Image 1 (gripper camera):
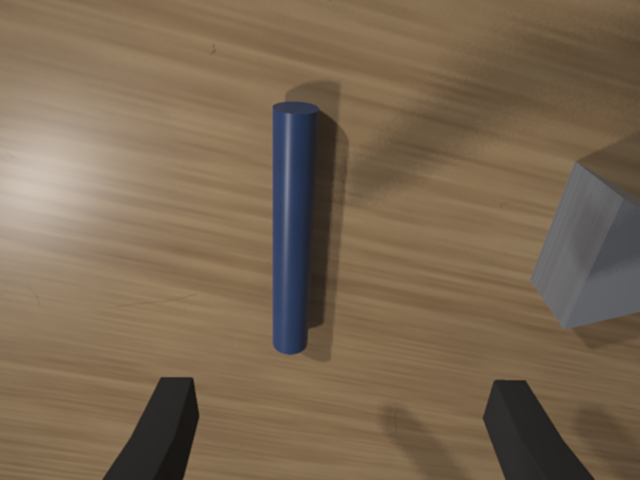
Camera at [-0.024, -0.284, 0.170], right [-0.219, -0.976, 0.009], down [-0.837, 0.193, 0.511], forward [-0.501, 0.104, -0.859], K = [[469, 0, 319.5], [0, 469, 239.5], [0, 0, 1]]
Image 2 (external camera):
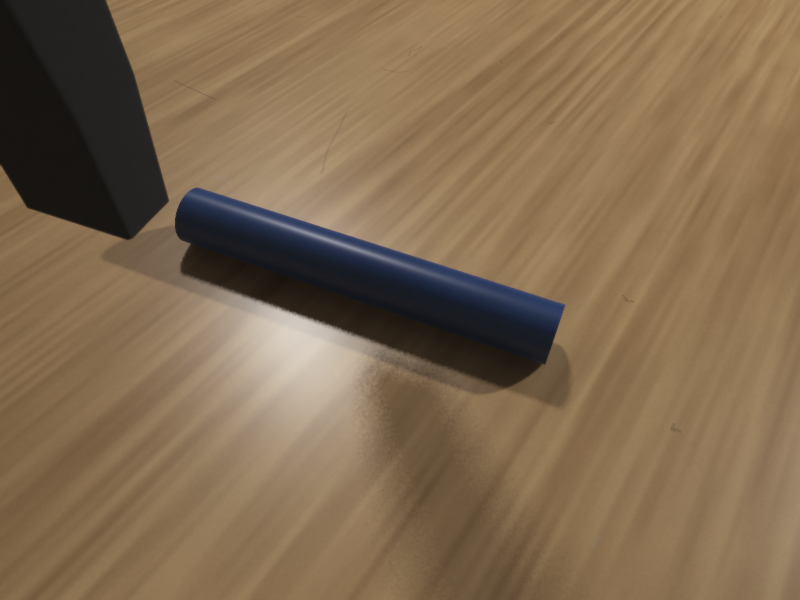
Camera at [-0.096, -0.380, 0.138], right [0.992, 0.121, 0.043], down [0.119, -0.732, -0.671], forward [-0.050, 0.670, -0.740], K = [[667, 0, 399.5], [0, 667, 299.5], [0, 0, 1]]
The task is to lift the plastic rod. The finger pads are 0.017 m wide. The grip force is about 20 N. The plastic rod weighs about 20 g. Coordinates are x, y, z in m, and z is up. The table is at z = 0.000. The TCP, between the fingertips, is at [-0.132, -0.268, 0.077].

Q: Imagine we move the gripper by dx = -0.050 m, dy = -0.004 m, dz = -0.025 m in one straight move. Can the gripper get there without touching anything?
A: Yes

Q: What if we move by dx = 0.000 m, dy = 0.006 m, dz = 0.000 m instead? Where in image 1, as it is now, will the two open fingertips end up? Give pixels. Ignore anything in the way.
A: [177, 401] and [467, 403]

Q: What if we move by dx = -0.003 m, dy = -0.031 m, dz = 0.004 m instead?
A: [300, 397] and [601, 399]
